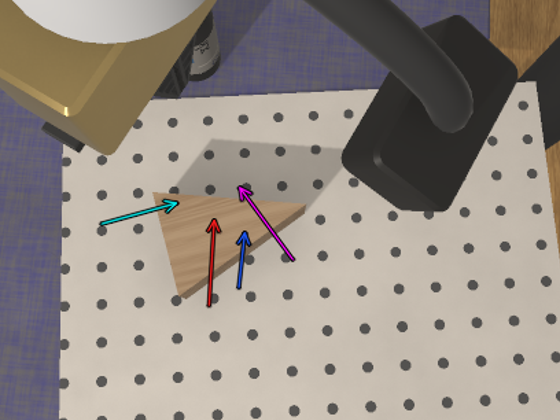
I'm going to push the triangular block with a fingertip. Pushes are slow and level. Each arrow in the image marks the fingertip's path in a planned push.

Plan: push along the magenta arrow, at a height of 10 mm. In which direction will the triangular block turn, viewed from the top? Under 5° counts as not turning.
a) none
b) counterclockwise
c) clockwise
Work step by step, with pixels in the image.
The push goes from (292, 259) to (240, 187).
In the image, it goes mostly up.
The center of mass is at (215, 234).
The push's line passes right of the center of mass.
Pushing up, right of the center of mass, turns it counterclockwise.
Answer: b
